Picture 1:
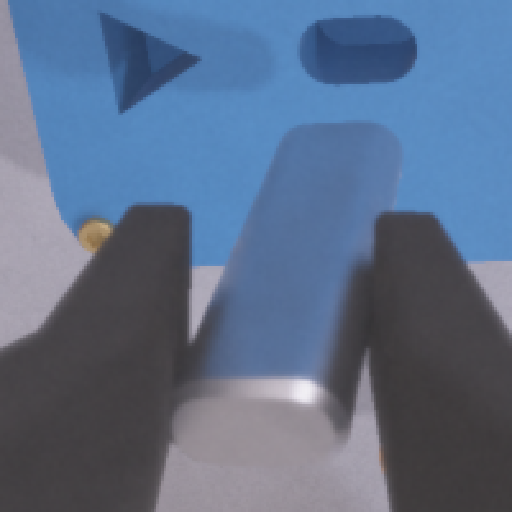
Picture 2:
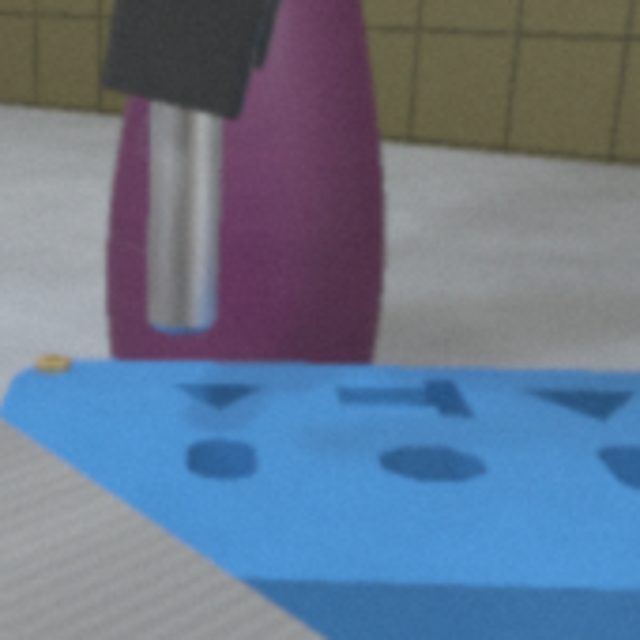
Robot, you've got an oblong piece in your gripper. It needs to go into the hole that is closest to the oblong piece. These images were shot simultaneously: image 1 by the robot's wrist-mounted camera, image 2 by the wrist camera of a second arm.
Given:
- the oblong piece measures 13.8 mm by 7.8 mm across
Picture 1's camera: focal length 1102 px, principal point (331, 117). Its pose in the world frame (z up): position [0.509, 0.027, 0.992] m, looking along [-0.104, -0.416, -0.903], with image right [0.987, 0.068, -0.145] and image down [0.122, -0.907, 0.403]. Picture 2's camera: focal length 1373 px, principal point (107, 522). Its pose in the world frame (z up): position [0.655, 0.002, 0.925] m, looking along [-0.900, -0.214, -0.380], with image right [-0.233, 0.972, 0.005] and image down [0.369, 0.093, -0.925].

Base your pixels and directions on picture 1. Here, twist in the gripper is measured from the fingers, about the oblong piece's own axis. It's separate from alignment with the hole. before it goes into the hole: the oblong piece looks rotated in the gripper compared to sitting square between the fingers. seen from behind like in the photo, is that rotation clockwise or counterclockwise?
counterclockwise
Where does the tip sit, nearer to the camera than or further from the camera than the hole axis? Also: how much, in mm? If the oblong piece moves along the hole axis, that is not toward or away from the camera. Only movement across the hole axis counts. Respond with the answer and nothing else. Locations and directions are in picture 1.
5 mm further
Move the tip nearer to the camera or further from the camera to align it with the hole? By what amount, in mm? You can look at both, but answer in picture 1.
5 mm nearer
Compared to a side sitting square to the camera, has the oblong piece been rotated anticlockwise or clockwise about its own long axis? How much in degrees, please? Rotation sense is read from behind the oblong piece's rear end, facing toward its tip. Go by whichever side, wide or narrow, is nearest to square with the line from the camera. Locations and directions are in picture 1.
22° anticlockwise
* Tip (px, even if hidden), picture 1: (341, 151)
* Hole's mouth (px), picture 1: (357, 51)
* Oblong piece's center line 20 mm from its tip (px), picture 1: (311, 245)
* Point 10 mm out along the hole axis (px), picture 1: (346, 82)
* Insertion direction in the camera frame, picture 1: [0.15, -0.40, 0.90]
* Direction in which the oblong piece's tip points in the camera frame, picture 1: [0.14, -0.40, 0.90]
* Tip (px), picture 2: (181, 320)
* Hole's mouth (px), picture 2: (222, 458)
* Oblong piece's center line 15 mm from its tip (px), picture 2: (185, 191)
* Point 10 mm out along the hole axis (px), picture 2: (225, 379)
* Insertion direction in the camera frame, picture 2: [0.00, 0.92, 0.38]
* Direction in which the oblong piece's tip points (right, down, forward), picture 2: [0.00, 0.92, 0.38]
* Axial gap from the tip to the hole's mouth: 17 mm
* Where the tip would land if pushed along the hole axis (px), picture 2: (178, 457)
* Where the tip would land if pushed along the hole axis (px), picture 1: (360, 92)
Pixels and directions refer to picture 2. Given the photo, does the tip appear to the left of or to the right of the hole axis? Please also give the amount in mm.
5 mm left
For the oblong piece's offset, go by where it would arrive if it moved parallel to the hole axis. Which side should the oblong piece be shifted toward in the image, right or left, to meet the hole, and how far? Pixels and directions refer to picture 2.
Right, 5 mm
